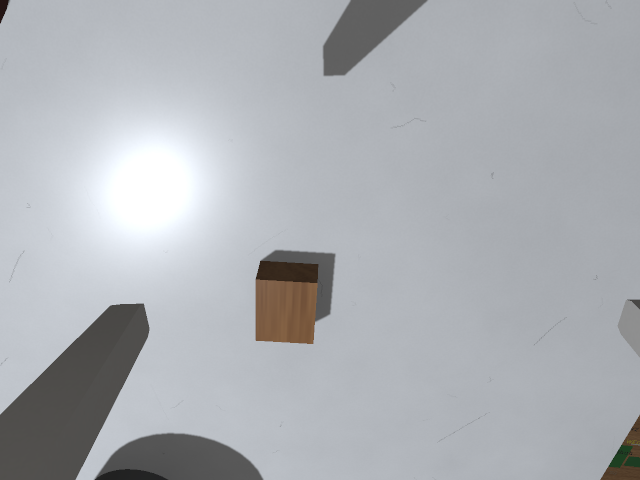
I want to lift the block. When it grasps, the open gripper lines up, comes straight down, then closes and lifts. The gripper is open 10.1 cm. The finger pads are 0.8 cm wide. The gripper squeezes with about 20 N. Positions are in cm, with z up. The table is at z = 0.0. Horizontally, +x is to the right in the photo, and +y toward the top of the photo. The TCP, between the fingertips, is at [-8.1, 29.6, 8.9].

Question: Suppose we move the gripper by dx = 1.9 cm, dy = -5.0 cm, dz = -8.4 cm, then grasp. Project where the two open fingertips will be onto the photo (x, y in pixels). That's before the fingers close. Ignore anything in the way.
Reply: [278, 293] and [524, 291]

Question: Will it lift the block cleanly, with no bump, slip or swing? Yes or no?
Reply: No
